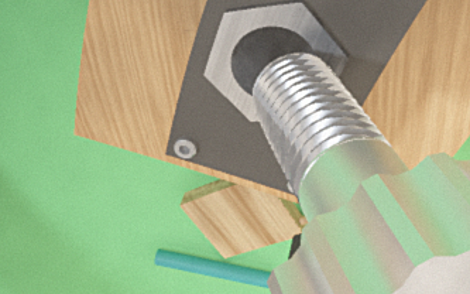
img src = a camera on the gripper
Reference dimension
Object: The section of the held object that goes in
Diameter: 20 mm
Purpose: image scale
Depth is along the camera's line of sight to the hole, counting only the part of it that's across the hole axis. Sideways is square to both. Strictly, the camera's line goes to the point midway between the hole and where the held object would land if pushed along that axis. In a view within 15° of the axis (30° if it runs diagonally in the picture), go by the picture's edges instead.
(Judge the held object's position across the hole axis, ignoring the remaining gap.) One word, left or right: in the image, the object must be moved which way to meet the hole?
left
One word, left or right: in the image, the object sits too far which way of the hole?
right
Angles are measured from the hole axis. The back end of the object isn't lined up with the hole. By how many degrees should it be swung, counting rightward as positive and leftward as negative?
-22°
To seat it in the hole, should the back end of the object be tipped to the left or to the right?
left
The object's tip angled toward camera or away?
away
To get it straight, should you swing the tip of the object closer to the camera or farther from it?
closer
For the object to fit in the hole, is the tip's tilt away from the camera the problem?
Yes
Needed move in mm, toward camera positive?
2 mm
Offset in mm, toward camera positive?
-2 mm
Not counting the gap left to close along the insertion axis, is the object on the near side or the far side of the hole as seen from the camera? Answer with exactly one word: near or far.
far
